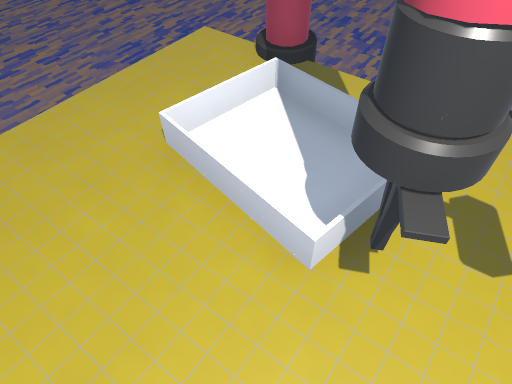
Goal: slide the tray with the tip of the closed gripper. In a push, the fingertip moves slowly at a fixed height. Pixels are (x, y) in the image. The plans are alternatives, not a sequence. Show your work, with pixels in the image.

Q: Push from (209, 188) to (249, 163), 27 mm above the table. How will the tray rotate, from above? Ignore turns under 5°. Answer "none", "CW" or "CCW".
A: Center of mass: (288, 147)
Looking along the push, its line passes 2 mm right of the center of mass.
That leaves almost no lever to turn it.
Answer: none

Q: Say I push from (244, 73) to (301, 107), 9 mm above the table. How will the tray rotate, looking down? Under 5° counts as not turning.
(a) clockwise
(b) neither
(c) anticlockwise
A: Center of mass: (288, 147)
Looking along the push, its line passes 65 mm left of the center of mass.
Pushing on the left turns it clockwise.
Answer: a

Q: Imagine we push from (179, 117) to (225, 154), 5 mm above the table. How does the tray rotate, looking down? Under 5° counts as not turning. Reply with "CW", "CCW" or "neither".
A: Center of mass: (288, 147)
Looking along the push, its line passes 50 mm right of the center of mass.
Pushing on the right turns it counterclockwise.
Answer: CCW
